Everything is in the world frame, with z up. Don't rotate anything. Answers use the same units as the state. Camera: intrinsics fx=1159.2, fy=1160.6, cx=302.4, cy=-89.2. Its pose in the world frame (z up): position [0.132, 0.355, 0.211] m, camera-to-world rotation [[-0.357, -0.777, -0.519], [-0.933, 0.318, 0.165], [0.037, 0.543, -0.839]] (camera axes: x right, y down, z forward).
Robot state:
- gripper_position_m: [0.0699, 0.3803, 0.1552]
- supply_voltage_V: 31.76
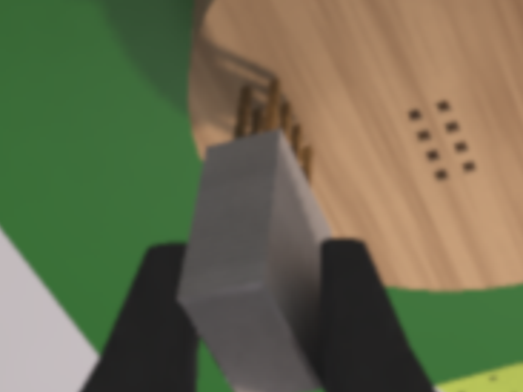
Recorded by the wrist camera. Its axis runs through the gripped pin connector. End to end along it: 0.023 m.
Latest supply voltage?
31.76 V
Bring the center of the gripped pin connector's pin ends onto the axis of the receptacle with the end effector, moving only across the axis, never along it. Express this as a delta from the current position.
[-0.0083, -0.0118, 0.0000]
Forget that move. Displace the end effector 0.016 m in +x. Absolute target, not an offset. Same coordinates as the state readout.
[0.0859, 0.3803, 0.1552]
